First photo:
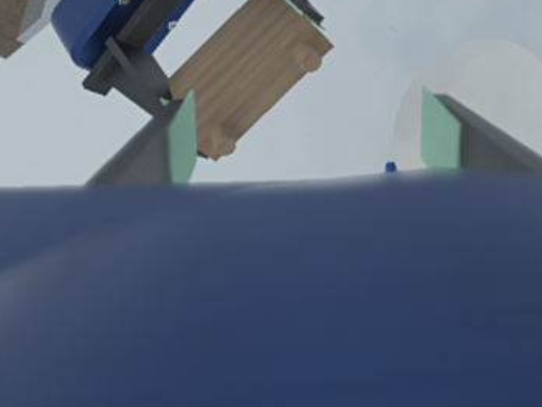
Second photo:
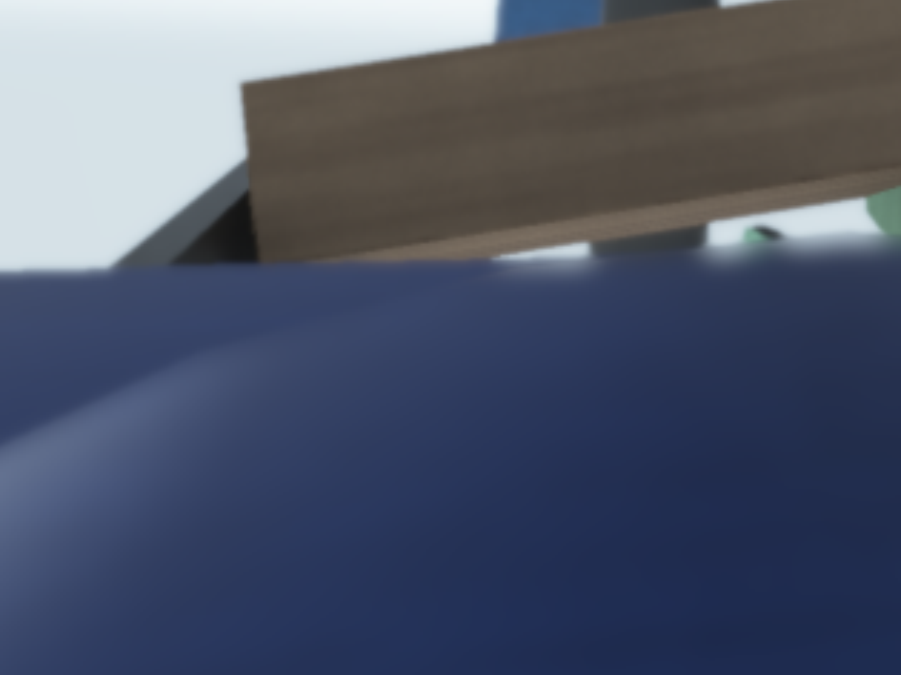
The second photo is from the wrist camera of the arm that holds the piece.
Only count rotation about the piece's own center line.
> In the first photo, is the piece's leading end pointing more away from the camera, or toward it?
Toward

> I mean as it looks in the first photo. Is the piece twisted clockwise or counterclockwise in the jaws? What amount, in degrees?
Clockwise, 8°

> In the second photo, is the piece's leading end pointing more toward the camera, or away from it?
Away
